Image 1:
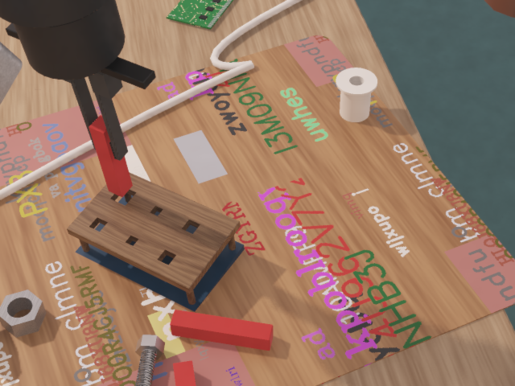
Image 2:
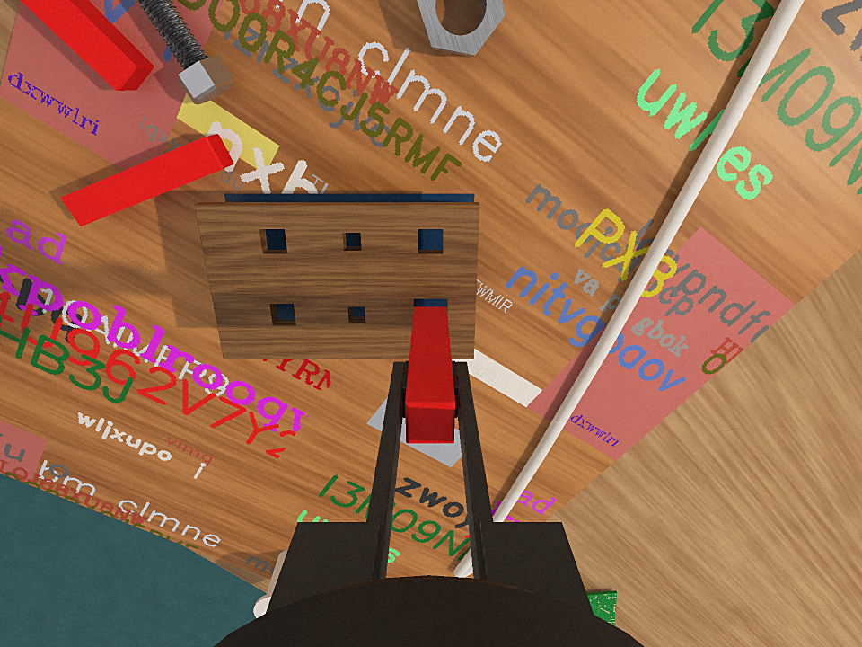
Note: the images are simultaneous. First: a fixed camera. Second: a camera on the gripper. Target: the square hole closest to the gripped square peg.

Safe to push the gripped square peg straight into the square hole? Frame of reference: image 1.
Yes. It's lined up and straight, so push it straight in.
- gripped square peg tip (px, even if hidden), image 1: (120, 188)
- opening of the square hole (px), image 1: (123, 195)
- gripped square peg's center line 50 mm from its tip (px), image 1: (106, 139)
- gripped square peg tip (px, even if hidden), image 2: (430, 321)
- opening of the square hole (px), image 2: (430, 314)
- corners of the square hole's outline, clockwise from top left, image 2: (413, 298), (447, 298), (447, 330), (413, 330)
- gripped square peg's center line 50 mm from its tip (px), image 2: (430, 391)
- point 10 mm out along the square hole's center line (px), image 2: (430, 324)
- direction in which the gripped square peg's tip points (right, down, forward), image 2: [0.00, -0.39, 0.92]
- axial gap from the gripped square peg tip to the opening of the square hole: 8 mm
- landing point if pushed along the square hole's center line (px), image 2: (430, 313)
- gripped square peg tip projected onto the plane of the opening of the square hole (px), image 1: (122, 196)

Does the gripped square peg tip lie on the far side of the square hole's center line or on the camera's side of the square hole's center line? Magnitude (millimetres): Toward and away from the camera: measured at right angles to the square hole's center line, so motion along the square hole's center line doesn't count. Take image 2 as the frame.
0 mm
